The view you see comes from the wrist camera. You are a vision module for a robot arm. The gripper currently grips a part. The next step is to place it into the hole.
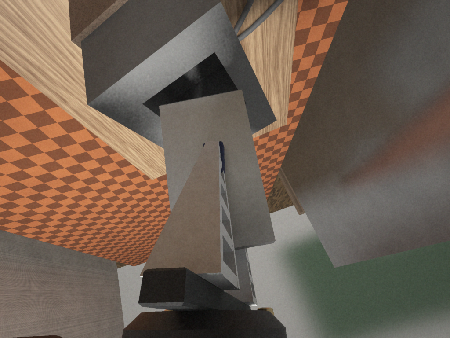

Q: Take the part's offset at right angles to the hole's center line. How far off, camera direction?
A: 1 mm too far from the camera.
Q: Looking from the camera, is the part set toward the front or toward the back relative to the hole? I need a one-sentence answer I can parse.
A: It is set toward the back.
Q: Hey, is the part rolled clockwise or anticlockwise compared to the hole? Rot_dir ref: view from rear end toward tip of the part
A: clockwise
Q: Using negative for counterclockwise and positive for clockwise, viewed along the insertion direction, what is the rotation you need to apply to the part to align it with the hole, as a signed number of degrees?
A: -18.5°
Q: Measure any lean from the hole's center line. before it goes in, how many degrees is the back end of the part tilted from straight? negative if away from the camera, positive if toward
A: -10.3°
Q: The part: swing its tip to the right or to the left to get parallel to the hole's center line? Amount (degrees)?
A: left, 11.3°
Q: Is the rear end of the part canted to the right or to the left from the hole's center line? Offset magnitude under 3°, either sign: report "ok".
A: left
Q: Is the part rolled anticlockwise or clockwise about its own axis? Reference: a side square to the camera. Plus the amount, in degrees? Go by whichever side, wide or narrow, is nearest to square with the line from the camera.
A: anticlockwise, 4.2°
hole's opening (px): (199, 103)
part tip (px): (206, 116)
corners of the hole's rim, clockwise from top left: (142, 103), (214, 52), (246, 103), (189, 138)
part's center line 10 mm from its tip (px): (209, 132)
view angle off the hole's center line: 46.9°
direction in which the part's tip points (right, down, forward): [-0.17, -0.95, 0.27]
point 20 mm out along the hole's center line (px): (210, 129)
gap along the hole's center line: 9 mm
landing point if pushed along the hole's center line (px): (201, 104)
